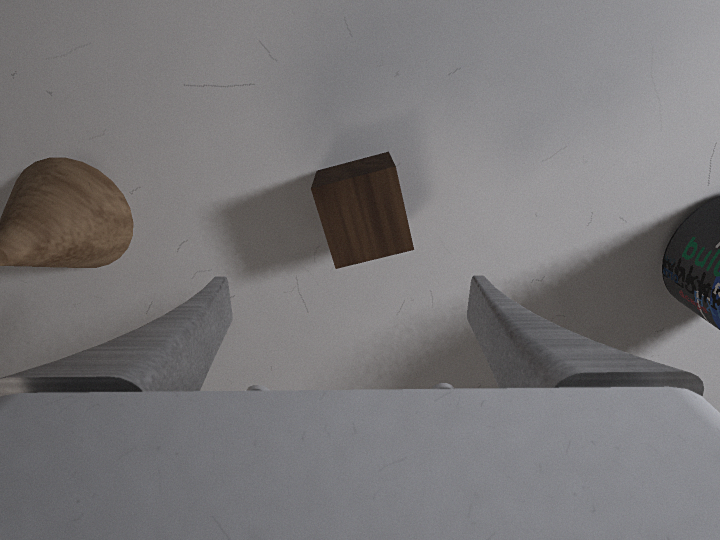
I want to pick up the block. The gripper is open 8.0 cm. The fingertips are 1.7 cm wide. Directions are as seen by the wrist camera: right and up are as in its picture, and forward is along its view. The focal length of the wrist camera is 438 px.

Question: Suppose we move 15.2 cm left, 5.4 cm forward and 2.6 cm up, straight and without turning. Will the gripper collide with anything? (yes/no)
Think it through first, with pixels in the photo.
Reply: Path of the gripper's tip: (350, 297) to (21, 234)
Height above the table: 7.9 cm to 1.6 cm
After 9.2 cm, a finger hits the cone at (26, 252).
Answer: yes

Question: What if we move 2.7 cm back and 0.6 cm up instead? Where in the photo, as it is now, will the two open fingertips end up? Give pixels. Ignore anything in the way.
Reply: (201, 283) and (492, 281)

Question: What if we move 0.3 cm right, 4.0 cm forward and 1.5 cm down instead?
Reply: (266, 327) and (453, 326)

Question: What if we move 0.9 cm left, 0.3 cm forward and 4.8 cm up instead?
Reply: (206, 157) and (441, 158)
